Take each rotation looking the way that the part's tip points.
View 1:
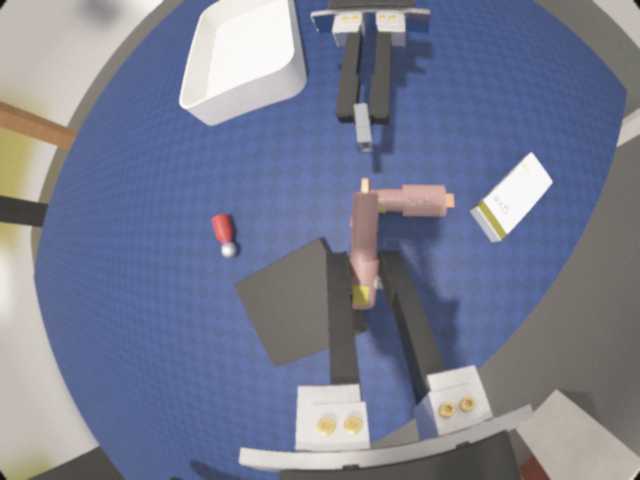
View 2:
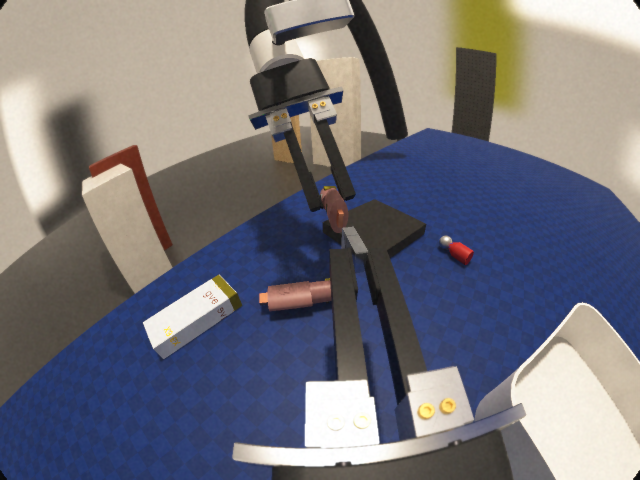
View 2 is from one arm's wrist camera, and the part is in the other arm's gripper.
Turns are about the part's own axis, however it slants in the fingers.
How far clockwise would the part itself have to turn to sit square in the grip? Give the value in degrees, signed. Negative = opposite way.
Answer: 18
